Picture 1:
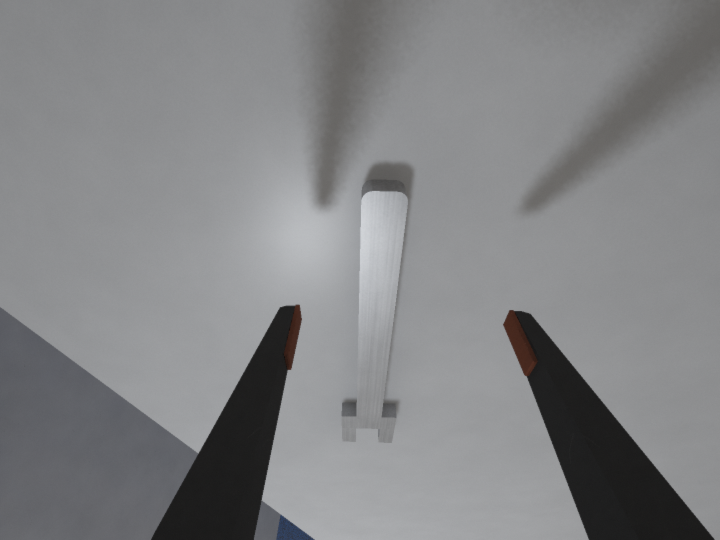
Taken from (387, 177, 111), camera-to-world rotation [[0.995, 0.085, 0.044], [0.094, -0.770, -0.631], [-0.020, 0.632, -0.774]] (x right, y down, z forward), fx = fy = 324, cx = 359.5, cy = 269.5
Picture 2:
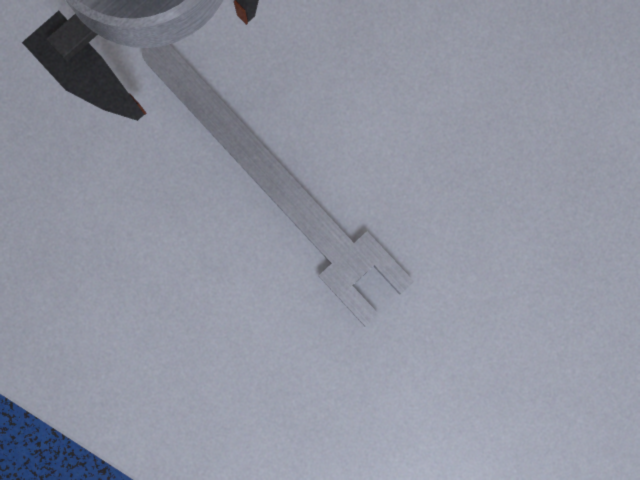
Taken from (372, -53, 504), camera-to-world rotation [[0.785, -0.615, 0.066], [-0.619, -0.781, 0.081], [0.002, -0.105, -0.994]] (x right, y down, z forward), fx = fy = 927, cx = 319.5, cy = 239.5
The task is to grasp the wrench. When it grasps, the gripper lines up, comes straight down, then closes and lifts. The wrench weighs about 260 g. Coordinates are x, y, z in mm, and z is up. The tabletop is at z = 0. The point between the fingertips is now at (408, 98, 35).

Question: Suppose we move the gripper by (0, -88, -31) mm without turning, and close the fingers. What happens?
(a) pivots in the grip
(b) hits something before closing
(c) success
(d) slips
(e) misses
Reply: c

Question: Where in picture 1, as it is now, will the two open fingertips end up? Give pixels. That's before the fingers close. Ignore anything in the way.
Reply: (312, 376) and (430, 379)

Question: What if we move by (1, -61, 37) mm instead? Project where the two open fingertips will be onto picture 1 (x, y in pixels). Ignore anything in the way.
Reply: (292, 498) and (479, 503)

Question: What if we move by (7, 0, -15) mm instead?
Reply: (327, 284) and (511, 288)
